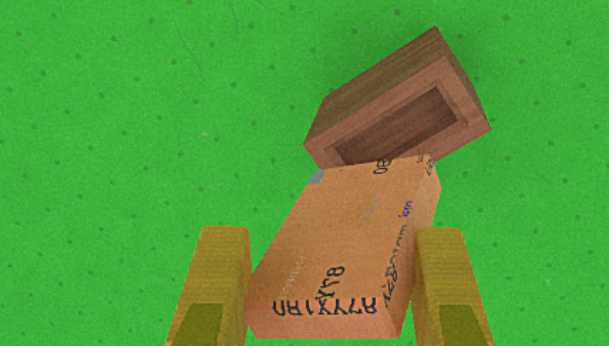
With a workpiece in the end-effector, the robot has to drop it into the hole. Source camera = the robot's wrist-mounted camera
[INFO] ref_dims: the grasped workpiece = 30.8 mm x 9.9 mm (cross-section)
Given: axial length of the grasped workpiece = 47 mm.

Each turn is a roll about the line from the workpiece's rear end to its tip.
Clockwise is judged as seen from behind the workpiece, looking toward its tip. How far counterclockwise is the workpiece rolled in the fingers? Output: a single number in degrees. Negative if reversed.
22.1
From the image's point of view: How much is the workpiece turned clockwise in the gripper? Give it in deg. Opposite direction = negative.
-22.1
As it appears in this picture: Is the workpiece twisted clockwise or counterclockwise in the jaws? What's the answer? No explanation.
counterclockwise
